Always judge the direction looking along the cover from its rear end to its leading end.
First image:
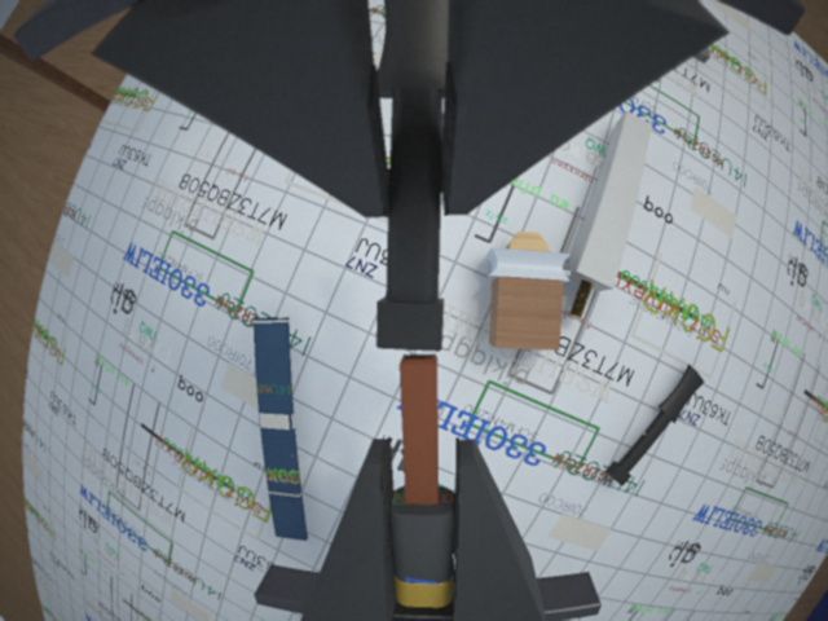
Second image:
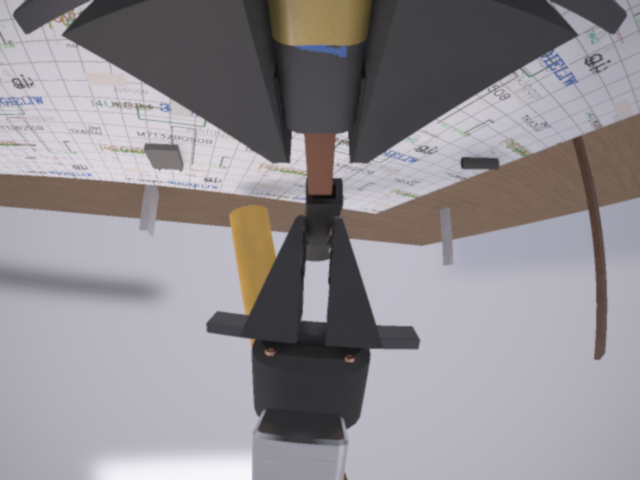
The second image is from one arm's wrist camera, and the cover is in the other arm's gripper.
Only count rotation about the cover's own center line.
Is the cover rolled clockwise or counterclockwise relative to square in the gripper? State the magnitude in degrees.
5 deg clockwise
